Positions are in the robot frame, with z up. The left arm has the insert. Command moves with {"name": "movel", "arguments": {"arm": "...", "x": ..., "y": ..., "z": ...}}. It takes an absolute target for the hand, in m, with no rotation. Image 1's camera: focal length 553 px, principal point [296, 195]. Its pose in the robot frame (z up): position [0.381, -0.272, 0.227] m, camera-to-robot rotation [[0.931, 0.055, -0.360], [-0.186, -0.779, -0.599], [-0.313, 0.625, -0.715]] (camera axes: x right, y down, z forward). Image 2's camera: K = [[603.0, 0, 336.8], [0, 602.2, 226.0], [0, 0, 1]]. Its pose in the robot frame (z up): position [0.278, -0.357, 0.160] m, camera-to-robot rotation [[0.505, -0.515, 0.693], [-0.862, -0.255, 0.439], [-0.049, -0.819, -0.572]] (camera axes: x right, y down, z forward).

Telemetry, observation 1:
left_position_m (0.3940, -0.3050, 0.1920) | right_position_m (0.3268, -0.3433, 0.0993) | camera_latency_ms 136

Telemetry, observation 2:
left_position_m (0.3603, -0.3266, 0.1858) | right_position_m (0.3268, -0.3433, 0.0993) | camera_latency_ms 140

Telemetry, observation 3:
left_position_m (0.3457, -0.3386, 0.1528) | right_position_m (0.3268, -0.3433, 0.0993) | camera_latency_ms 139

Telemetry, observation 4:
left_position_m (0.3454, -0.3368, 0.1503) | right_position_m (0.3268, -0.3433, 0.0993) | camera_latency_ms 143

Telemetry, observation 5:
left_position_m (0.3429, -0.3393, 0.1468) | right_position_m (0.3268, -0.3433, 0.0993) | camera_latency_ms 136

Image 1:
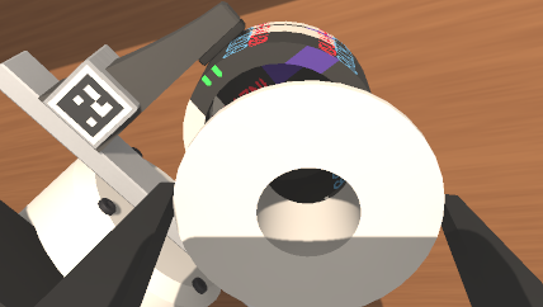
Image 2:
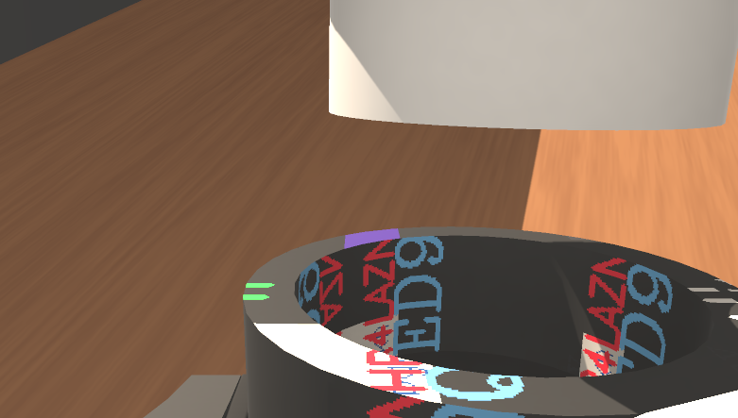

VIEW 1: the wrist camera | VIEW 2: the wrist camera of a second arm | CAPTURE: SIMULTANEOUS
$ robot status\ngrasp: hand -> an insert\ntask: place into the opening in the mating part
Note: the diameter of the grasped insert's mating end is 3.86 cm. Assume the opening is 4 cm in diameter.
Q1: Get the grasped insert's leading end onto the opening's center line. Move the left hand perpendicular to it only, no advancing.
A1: {"name": "movel", "arguments": {"arm": "left", "x": 0.3368, "y": -0.3397, "z": 0.1490}}
